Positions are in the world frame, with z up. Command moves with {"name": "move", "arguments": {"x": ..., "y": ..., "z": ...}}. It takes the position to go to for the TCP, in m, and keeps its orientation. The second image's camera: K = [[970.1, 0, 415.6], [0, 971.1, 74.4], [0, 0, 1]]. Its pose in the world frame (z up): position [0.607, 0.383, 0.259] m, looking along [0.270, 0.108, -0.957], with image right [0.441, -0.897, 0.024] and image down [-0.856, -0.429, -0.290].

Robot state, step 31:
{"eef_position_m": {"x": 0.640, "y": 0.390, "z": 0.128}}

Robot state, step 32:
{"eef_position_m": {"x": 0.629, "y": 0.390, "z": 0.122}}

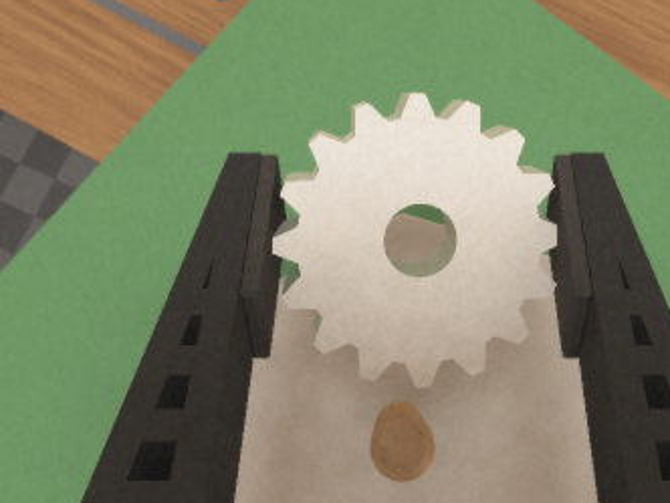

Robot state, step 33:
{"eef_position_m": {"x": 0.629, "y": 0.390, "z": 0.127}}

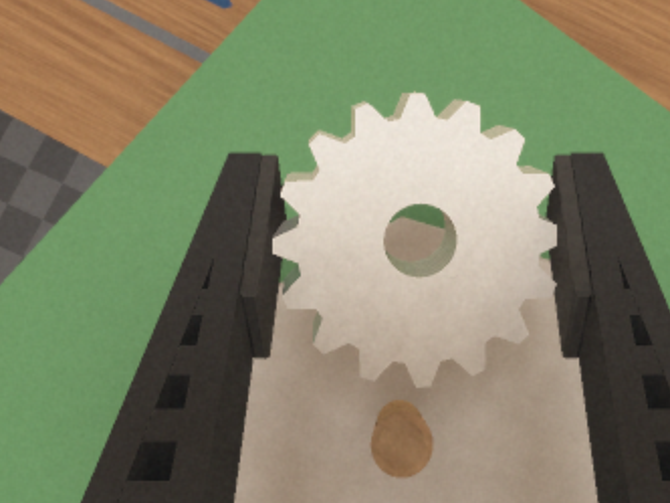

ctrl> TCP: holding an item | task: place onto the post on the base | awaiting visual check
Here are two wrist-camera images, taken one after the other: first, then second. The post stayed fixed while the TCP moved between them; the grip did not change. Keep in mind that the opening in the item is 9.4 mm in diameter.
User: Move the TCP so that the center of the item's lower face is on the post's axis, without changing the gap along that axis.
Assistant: {"name": "move", "arguments": {"x": 0.602, "y": 0.378, "z": 0.127}}

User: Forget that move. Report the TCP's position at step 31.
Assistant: {"x": 0.640, "y": 0.390, "z": 0.128}
